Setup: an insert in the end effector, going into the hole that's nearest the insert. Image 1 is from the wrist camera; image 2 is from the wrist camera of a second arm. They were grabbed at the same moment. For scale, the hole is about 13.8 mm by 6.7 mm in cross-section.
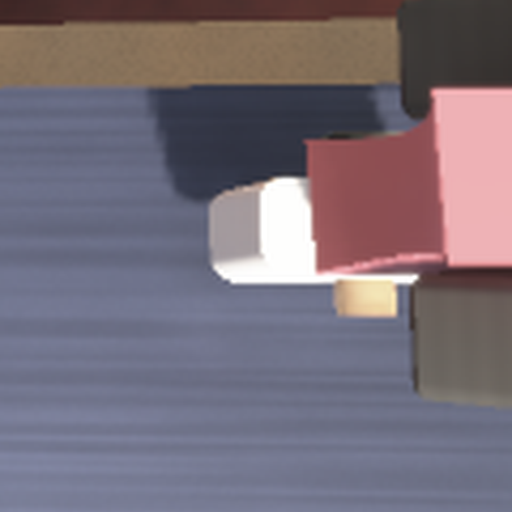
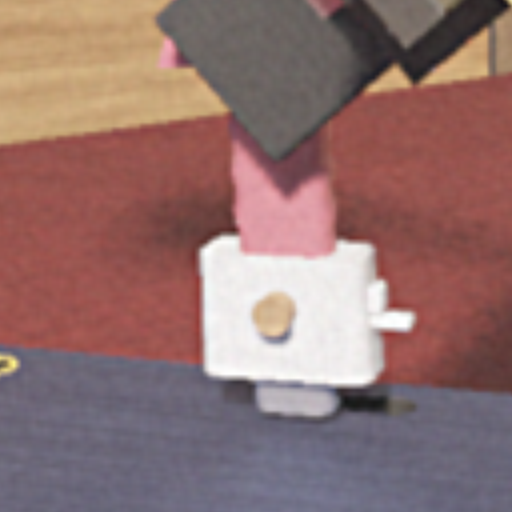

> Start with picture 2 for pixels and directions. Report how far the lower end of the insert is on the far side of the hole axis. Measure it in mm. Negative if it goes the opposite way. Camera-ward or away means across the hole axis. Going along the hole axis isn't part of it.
-6.2
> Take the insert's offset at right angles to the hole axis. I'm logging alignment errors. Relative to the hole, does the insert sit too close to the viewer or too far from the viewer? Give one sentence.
It sits too close to the viewer.
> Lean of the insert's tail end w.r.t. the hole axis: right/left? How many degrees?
1.5° left
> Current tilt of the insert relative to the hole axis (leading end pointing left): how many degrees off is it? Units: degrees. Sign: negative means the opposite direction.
-1.5
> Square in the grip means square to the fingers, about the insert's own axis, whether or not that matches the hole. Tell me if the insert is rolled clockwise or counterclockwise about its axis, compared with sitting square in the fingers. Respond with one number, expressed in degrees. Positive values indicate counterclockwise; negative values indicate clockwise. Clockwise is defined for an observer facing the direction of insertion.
0.1
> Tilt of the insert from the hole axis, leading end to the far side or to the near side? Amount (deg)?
0.3° to the near side
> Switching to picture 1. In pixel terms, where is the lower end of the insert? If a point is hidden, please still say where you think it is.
[309, 238]
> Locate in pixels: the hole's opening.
[371, 160]
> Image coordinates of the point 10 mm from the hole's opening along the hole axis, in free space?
[406, 150]
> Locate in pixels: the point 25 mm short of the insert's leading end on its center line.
[389, 225]
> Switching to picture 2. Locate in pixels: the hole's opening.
[371, 404]
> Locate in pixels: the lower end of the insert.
[297, 407]
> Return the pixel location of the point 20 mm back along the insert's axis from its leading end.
[289, 277]
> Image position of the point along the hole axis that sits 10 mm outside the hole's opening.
[370, 341]
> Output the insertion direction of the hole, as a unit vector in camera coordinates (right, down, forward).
[-0.01, 0.92, 0.39]
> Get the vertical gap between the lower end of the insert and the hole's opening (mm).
2.1
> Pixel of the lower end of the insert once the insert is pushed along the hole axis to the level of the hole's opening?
[297, 421]
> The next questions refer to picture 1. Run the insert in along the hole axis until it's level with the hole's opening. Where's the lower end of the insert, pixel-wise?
[302, 239]
